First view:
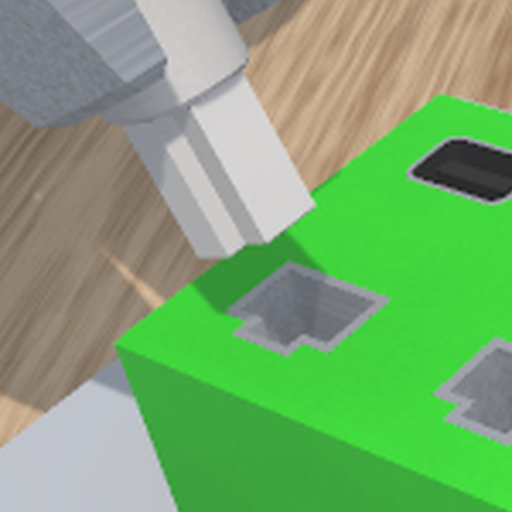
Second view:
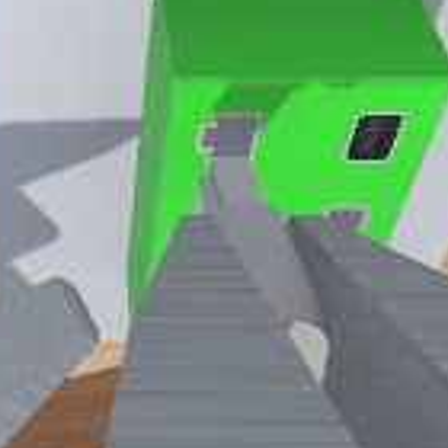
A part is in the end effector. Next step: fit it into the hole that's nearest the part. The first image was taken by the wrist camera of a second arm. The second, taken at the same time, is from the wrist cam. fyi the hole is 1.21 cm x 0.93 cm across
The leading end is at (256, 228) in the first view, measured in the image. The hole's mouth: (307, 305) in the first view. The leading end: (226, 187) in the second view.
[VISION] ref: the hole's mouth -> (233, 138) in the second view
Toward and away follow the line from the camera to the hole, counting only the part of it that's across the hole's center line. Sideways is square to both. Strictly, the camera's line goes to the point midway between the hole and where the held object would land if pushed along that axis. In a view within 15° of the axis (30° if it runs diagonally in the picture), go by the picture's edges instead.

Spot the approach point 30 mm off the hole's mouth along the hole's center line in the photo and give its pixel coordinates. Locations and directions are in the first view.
(230, 49)
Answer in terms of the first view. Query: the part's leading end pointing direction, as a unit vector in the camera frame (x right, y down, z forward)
[0.38, 0.85, 0.38]
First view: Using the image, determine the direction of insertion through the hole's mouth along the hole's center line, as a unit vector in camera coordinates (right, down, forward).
[0.10, 0.81, 0.58]
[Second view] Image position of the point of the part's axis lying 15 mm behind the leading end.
(243, 237)
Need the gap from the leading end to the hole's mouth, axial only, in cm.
1.2 cm
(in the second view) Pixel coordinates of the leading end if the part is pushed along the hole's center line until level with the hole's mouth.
(217, 137)
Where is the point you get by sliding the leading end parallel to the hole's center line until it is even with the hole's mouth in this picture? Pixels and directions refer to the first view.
(286, 322)
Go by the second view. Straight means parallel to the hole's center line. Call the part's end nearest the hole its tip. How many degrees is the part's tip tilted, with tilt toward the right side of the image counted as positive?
-5°
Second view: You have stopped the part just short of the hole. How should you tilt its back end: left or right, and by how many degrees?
Left, 5°
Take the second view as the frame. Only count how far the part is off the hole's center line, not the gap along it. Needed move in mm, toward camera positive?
-1 mm
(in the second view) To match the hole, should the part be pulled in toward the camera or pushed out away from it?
Pushed out
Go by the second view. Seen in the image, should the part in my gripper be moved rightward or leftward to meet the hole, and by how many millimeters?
Rightward, 3 mm
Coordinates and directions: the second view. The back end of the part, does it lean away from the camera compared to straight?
No
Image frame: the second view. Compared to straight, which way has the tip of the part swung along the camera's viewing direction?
Away from the camera
